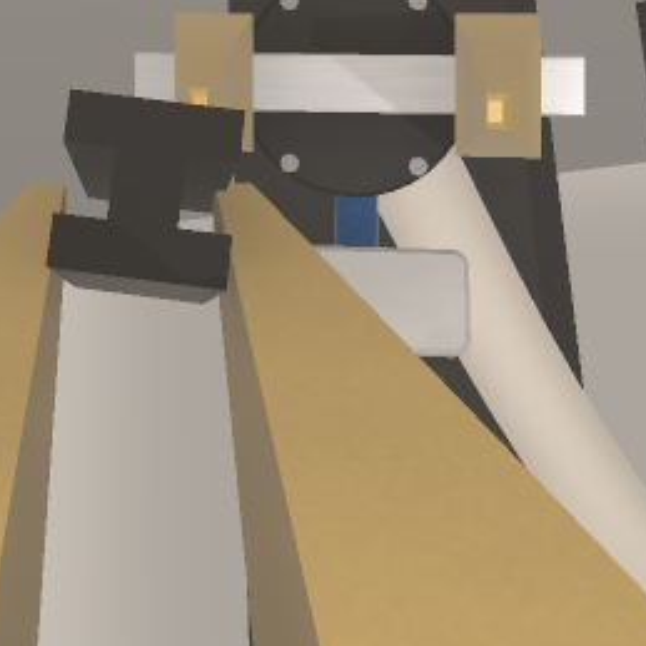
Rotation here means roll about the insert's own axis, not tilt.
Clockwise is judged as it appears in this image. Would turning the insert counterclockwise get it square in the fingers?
Yes
